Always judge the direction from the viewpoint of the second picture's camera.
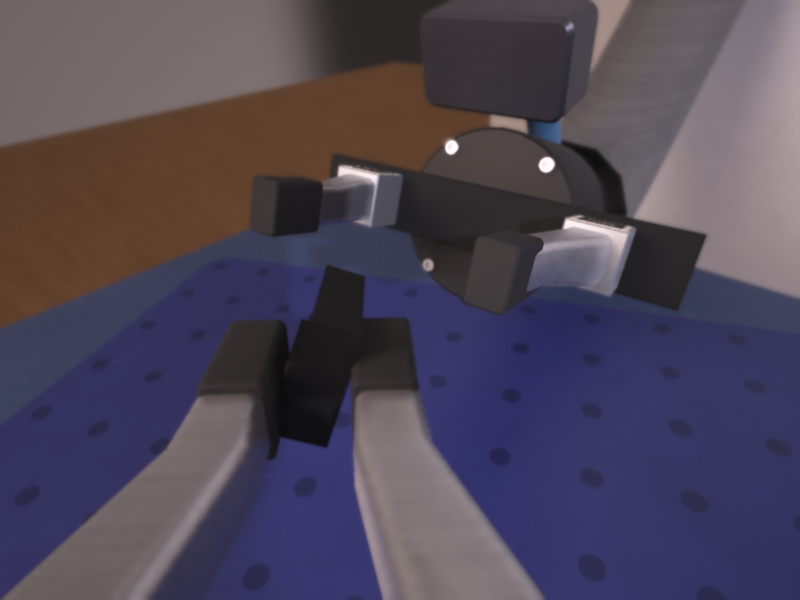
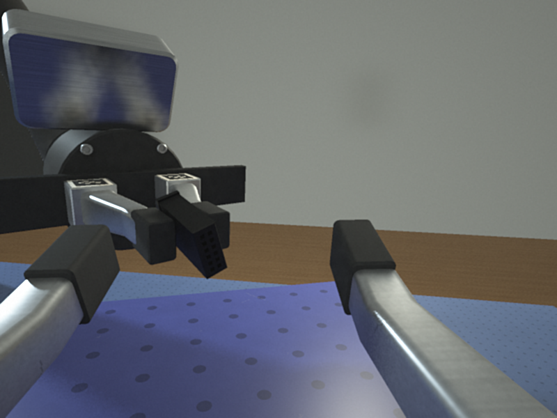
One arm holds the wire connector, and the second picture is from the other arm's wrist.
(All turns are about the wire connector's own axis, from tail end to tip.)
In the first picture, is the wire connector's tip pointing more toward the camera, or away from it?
Away
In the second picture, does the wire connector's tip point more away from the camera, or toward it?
Toward
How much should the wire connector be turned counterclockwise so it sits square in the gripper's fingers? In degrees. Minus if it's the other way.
-18
